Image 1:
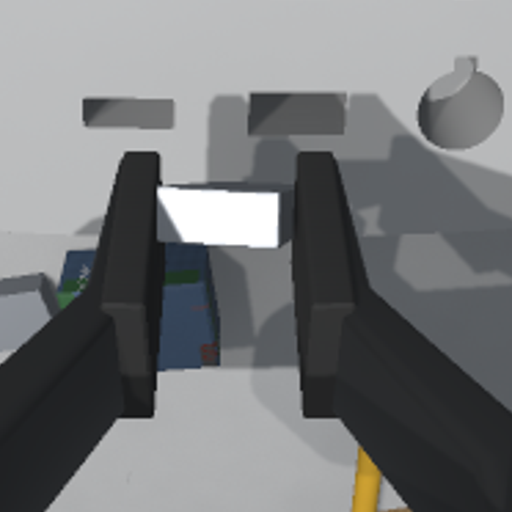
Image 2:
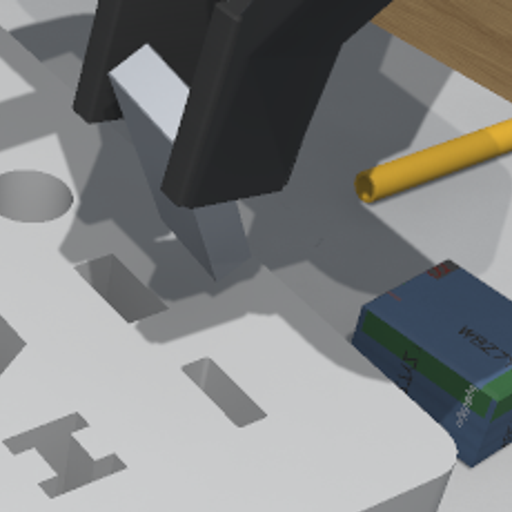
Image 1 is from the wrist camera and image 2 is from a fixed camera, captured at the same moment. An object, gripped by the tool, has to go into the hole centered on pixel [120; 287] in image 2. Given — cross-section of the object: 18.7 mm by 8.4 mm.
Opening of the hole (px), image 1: [297, 114]
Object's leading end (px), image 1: [267, 203]
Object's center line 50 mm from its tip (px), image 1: [222, 216]
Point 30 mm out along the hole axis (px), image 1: [309, 187]
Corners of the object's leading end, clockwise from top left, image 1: [222, 181], [313, 184], [312, 225], [221, 221]
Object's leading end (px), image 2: [206, 238]
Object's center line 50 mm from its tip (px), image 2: [163, 105]
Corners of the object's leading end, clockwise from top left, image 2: [161, 220], [195, 194], [251, 257], [217, 283]
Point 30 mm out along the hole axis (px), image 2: [138, 163]
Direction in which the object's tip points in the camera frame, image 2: [0.29, 0.29, 0.91]
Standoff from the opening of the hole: 11.6 mm
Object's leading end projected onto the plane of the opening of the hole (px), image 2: [197, 284]
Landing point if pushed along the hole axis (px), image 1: [264, 175]
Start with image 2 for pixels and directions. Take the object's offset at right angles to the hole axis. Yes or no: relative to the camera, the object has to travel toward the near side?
Yes
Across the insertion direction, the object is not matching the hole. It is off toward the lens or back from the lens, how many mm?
Back from the lens, 4.9 mm.
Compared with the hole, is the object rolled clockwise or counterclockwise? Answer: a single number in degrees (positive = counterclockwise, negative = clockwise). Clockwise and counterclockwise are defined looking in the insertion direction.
0
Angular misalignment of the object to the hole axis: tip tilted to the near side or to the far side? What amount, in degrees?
Far side, 28 degrees
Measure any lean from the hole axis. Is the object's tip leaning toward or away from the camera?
It's leaning away from the camera.
